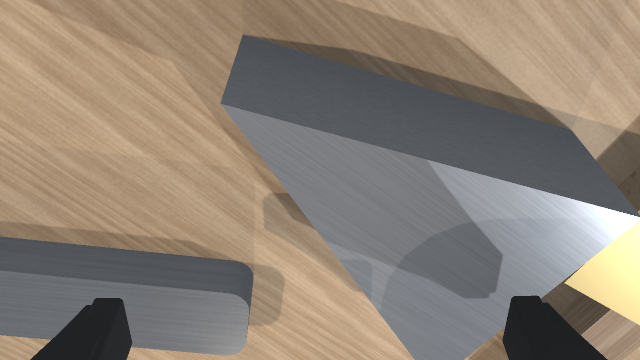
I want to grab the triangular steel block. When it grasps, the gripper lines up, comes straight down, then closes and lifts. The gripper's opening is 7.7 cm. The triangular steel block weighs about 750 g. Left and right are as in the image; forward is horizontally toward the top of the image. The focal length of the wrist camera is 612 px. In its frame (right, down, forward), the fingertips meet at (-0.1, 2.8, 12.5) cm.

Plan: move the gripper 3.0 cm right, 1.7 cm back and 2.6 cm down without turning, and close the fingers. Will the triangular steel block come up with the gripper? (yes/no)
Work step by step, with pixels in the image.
Open fingertips: (285, 297) and (588, 295)
Their height above the table: 2.2 cm
Way in: clear.
The fingers overlap it by 1.8 cm from their tips.
They meet a corner or a slope.
That's too steep for friction to hold.
Answer: no
